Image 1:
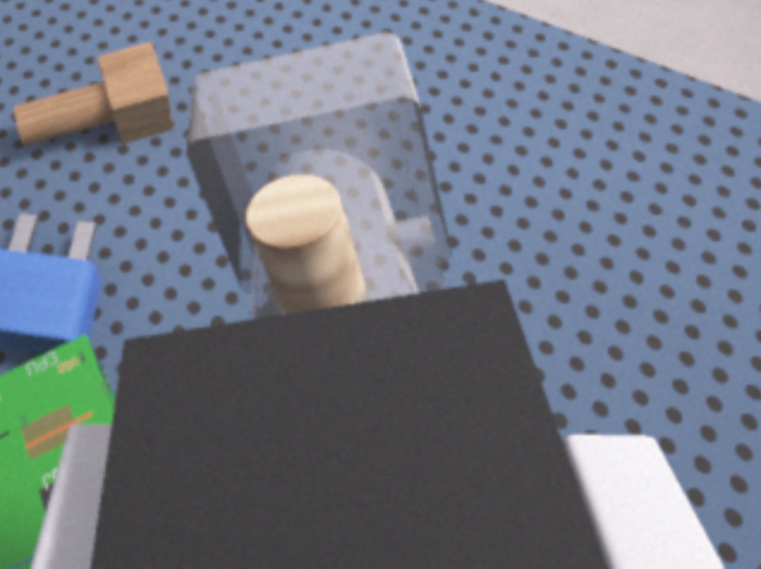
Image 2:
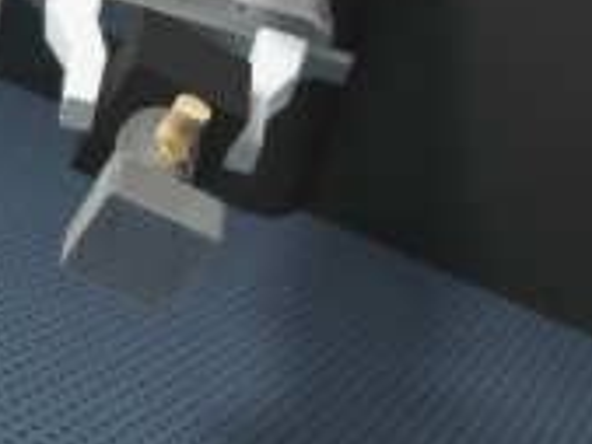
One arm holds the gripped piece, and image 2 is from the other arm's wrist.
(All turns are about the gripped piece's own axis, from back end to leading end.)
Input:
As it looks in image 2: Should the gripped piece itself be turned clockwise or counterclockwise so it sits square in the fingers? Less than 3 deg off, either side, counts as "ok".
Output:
counterclockwise
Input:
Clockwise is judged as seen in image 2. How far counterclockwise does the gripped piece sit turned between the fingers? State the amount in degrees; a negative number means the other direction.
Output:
-14
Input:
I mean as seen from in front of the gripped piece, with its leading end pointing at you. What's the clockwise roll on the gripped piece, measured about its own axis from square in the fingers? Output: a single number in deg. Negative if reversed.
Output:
14
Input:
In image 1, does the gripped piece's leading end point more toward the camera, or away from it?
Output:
away
